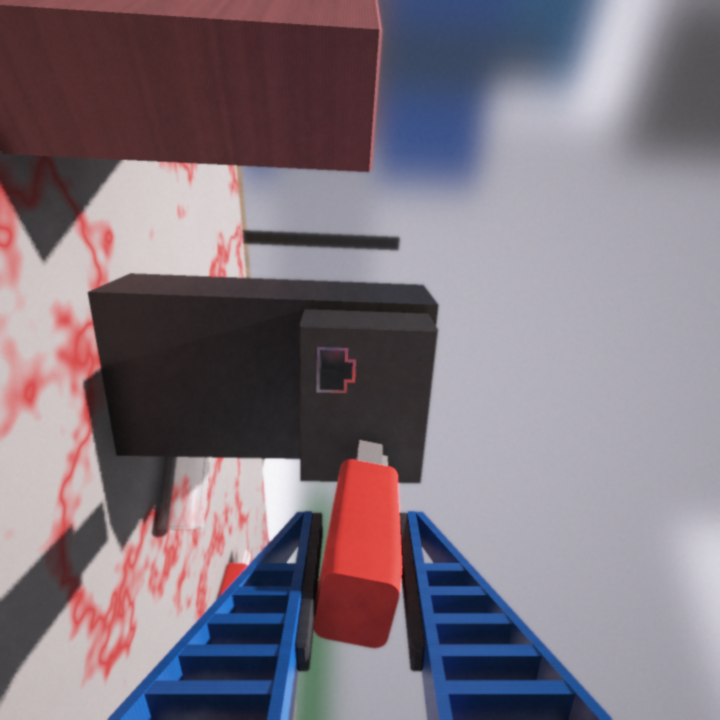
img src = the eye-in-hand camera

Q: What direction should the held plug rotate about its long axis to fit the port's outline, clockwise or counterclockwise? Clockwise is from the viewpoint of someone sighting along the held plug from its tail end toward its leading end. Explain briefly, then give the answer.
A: Across its leading end, its midline runs from (352, 456) to (382, 462)
Matched to the port, that would run from (352, 458) to (382, 460)
So it's rolled about 8° clockwise
Answer: Counterclockwise
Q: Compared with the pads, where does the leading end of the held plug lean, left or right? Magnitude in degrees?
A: Right, 3°
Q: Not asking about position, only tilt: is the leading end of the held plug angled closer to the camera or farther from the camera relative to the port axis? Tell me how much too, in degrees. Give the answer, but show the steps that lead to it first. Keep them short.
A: Leading end at (367, 459)
50 mm back along its center line: (356, 595)
If it were straight, that would be at (379, 612)
The difference has a component of 16.6 px closer to the camera
At about 3.95 px/mm, that's 16.6 / 3.95 = 4.2 mm
Its tail end leans asin(4.2 / 50) = 5° that way, so its leading end points farther from the camera
Answer: Farther, 5°
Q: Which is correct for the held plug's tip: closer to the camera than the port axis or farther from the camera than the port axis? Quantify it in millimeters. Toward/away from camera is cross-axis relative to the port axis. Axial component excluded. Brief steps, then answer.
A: Leading end at (367, 459), port at (332, 370)
Gap along the axis ≈ 3.4 mm
Pushed straight in, it lands at (366, 453)
Its miss has a component of 83.4 px farther from the camera
Scale that way ≈ 3.12 px/mm
Offset = 83.4 / 3.12 = 26.7 mm
Answer: Farther, 26.7 mm
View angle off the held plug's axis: 29°
